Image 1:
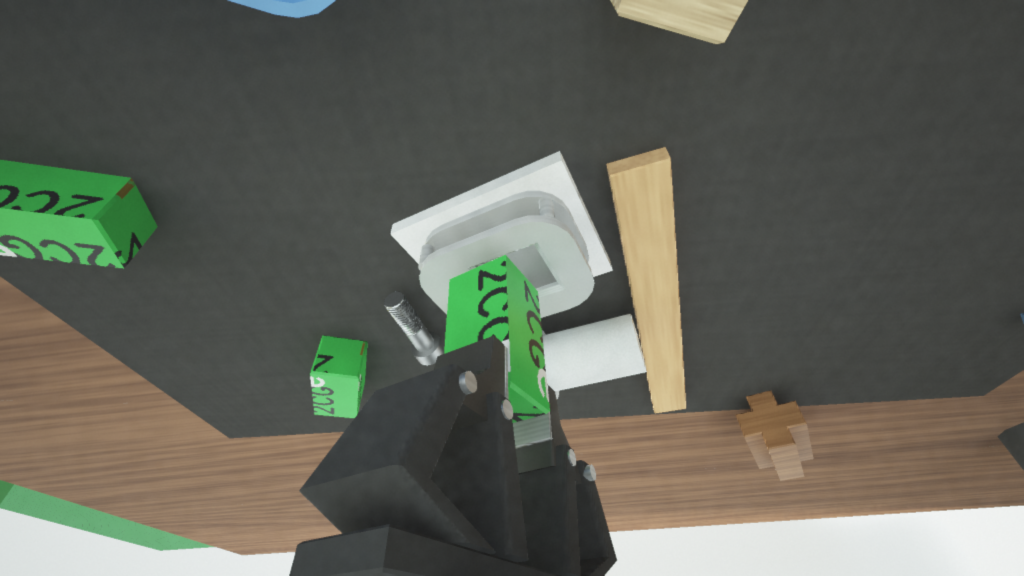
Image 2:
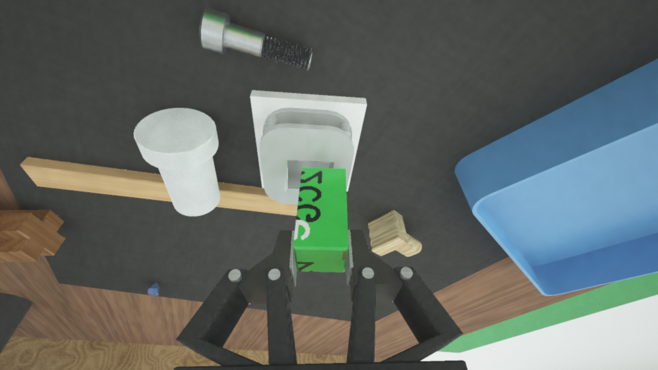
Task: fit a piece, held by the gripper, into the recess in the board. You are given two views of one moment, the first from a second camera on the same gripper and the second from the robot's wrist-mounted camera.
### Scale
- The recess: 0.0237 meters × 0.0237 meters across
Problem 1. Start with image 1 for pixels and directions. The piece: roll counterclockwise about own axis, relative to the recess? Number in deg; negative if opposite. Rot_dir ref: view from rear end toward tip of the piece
4
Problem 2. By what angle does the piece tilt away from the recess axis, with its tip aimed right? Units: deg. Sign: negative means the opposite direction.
-1
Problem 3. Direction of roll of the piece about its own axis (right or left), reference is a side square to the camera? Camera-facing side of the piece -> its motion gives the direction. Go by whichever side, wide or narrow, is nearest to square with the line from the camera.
left
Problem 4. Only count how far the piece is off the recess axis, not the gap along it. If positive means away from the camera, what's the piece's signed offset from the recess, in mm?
-5 mm
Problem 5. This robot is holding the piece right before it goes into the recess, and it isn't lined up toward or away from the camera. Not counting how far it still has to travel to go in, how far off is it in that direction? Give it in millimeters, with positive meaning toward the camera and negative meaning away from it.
+5 mm
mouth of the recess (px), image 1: [518, 278]
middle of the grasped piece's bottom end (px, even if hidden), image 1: [494, 283]
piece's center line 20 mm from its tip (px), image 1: [495, 330]
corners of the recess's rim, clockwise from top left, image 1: [475, 269], [534, 247], [559, 287], [504, 305]
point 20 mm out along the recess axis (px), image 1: [520, 321]
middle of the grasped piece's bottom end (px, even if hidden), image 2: [323, 181]
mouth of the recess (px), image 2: [307, 178]
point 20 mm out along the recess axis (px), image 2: [306, 205]
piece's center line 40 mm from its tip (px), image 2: [321, 246]
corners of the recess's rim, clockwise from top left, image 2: [286, 162], [330, 164], [326, 192], [287, 190]
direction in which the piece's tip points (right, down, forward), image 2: [0.01, -0.75, 0.67]
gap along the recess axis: 7 mm
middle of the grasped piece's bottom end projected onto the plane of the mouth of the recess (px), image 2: [323, 172]
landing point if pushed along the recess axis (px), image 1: [494, 269]
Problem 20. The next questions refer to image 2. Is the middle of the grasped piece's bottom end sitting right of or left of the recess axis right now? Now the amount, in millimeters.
right, 9 mm
